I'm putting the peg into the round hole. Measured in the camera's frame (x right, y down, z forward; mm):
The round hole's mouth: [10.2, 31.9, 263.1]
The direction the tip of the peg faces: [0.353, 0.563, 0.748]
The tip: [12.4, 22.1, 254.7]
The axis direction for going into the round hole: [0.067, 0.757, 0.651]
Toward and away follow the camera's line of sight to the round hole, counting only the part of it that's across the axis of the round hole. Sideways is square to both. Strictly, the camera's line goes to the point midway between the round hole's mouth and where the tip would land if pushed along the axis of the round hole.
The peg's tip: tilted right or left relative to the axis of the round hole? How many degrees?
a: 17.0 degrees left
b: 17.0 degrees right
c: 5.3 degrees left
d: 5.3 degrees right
b
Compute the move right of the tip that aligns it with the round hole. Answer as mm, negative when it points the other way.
-3
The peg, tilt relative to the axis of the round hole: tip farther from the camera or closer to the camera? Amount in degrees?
11.9 degrees farther
